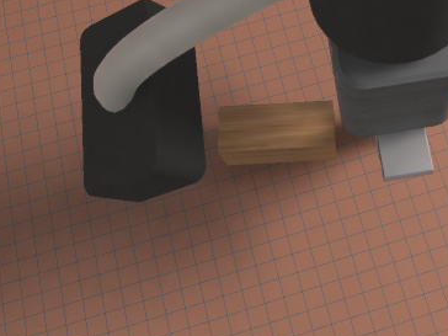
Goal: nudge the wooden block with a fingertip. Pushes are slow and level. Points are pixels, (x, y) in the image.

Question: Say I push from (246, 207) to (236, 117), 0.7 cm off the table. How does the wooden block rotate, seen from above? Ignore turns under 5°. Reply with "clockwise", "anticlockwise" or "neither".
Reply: clockwise
